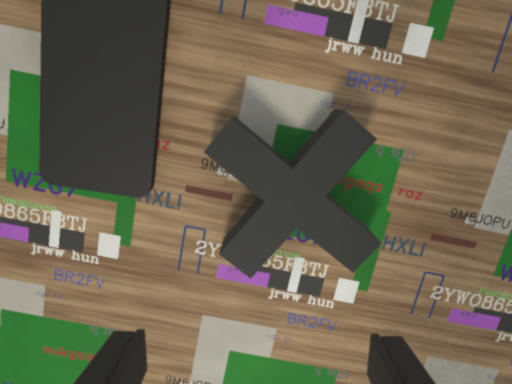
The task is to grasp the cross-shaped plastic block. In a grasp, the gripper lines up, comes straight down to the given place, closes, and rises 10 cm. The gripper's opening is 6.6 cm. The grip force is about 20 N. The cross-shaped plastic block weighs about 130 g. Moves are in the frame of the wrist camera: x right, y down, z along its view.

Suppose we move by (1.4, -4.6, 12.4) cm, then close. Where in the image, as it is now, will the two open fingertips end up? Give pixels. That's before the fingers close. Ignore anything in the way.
(226, 193) and (330, 195)

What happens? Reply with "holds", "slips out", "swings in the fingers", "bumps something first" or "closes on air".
bumps something first

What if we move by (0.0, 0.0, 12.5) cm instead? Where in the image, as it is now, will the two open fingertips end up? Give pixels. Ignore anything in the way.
(204, 265) and (308, 267)

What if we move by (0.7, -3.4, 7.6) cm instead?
(204, 218) and (335, 220)
